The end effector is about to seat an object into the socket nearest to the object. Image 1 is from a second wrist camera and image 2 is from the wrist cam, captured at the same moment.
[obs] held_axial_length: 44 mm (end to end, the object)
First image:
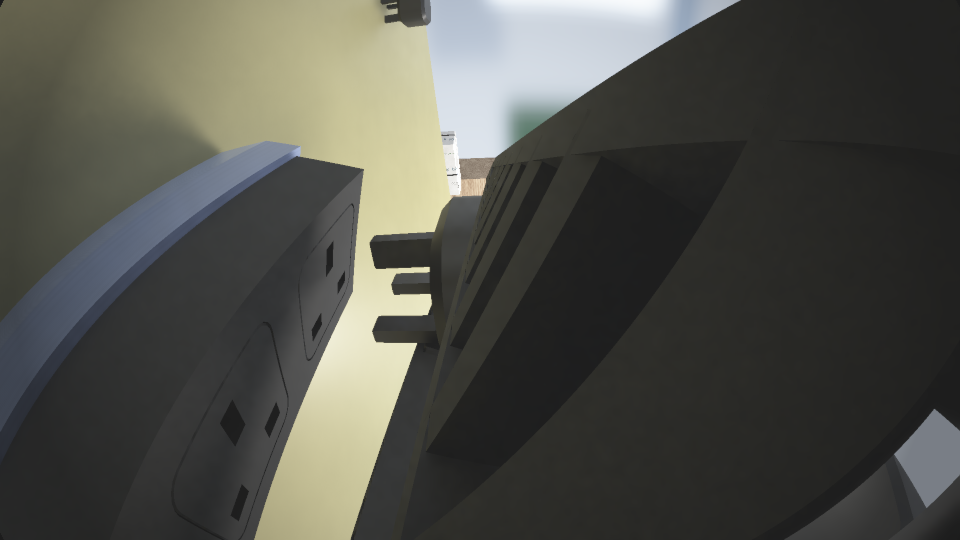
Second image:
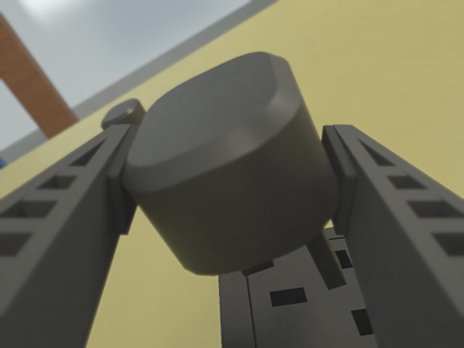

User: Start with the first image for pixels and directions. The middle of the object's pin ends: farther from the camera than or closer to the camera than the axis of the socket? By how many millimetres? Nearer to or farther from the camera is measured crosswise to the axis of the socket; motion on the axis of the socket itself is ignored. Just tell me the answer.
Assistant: 5.7 mm closer

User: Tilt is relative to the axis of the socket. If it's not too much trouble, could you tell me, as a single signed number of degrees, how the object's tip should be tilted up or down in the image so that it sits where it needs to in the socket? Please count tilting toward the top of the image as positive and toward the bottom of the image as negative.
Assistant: +14°

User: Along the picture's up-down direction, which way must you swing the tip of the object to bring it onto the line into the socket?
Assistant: Upward

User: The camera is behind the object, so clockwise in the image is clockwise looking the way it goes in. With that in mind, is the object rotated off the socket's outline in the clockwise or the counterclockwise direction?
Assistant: It's rotated off in the clockwise direction.

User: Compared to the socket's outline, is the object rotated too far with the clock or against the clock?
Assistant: with

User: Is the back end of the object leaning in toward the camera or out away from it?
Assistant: toward

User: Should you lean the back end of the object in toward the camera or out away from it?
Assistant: away

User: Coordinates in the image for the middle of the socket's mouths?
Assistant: [329, 279]

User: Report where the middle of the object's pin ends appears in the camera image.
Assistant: [378, 276]

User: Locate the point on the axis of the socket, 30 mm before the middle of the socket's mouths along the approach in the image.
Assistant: [426, 303]

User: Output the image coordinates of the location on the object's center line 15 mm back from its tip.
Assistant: [431, 274]

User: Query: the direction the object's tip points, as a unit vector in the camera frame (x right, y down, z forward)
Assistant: [-1.00, 0.04, 0.04]

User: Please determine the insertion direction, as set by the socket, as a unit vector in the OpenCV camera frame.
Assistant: [-0.96, -0.23, -0.13]

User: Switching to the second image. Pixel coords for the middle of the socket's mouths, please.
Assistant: [316, 292]

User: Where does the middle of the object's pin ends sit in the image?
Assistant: [288, 257]

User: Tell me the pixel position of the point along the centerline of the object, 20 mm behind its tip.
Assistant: [254, 195]

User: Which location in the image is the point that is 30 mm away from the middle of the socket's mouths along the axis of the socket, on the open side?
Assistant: [312, 199]

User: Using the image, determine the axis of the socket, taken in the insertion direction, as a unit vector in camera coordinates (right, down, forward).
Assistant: [0.13, 0.85, 0.51]

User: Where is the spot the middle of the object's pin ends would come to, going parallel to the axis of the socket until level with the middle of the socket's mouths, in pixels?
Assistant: [291, 301]

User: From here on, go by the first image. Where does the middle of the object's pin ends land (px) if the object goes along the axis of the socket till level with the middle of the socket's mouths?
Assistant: [327, 263]

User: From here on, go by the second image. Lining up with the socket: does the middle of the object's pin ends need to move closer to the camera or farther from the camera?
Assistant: farther

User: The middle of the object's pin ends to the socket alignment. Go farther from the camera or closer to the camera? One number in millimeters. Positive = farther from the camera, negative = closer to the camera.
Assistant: 2.8
